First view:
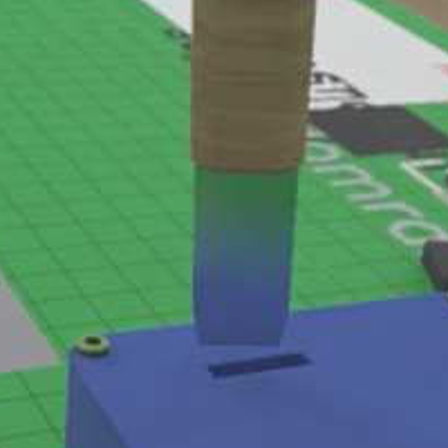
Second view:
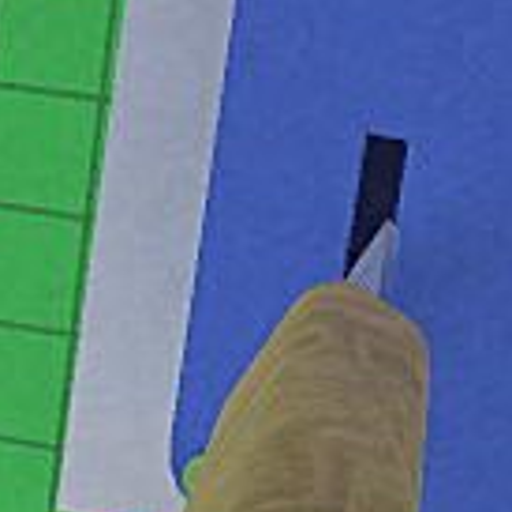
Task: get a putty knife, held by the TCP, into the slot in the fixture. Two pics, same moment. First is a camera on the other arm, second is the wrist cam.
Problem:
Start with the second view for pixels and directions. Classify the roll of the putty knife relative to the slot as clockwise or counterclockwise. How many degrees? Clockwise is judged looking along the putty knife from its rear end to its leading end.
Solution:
25° clockwise
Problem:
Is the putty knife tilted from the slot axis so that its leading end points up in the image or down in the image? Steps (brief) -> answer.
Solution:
Leading end at (349, 278)
50 mm back along its center line: (313, 437)
If it were straight, that would be at (334, 389)
The difference has a component of 48.9 px down in the image
At about 11.73 px/mm, that's 48.9 / 11.73 = 4.2 mm
Its rear end leans asin(4.2 / 50) = 5° that way, so its leading end points up in the image
Final answer: up
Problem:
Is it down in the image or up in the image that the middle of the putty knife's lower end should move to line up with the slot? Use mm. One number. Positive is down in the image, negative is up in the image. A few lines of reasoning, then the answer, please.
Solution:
Leading end at (349, 278), slot at (372, 235)
Gap along the axis ≈ 4.1 mm
Pushed straight in, it lands at (350, 272)
Its miss has a component of 38.0 px down in the image
Scale that way ≈ 8.98 px/mm
Offset = 38.0 / 8.98 = 4.2 mm
Final answer: -4.2
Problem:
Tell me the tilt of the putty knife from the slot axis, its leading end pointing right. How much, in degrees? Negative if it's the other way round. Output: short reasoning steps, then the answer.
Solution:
Leading end at (349, 278)
50 mm back along its center line: (313, 437)
If it were straight, that would be at (334, 389)
The difference has a component of 19.0 px left
At about 11.99 px/mm, that's 19.0 / 11.99 = 1.6 mm
Its rear end leans asin(1.6 / 50) = 2° that way, so its leading end points right
Final answer: 2
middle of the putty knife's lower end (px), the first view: (238, 344)
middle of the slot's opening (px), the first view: (260, 364)
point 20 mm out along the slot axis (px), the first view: (274, 272)
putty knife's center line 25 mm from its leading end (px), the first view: (244, 225)
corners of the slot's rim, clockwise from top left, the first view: (205, 365), (302, 351), (313, 363), (215, 377)
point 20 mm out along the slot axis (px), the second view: (369, 267)
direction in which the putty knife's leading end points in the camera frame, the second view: [0.21, -0.35, 0.91]
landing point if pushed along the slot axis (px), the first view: (236, 362)
